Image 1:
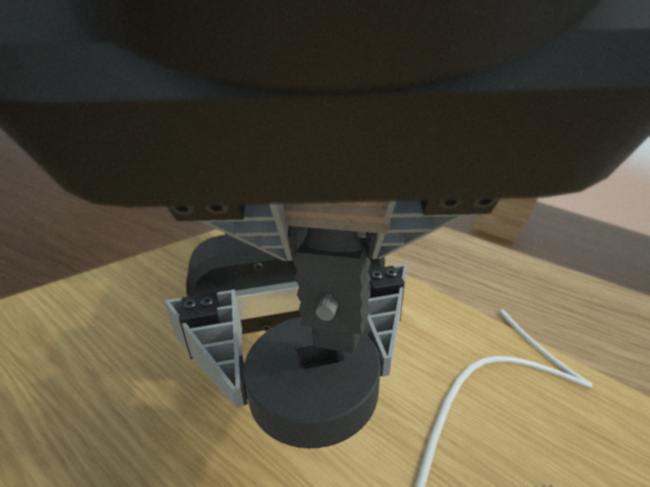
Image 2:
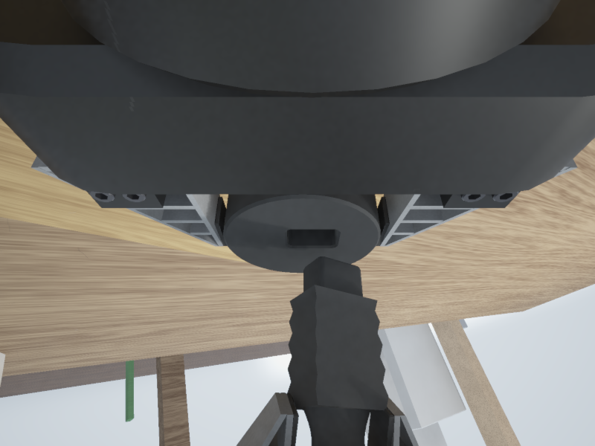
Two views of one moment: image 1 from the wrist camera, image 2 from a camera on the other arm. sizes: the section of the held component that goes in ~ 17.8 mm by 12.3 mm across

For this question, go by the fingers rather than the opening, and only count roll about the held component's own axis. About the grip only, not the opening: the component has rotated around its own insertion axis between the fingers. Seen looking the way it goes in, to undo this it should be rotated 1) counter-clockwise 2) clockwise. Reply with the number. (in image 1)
1

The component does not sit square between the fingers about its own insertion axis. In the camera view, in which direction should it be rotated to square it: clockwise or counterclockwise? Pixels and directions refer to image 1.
Counterclockwise

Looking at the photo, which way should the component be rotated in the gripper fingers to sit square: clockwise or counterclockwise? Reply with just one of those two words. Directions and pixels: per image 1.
counterclockwise

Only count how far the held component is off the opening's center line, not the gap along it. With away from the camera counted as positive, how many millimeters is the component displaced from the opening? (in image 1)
-2.0 mm

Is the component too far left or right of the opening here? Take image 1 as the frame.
right

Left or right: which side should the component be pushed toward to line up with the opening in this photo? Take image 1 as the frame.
left

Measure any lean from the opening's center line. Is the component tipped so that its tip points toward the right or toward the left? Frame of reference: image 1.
Its tip points toward the right.

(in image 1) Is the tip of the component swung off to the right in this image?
Yes.

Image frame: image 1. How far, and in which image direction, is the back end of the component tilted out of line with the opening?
1.5° to the left

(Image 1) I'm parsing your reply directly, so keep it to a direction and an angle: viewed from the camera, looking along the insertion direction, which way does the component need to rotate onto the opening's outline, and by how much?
counterclockwise 29.2°
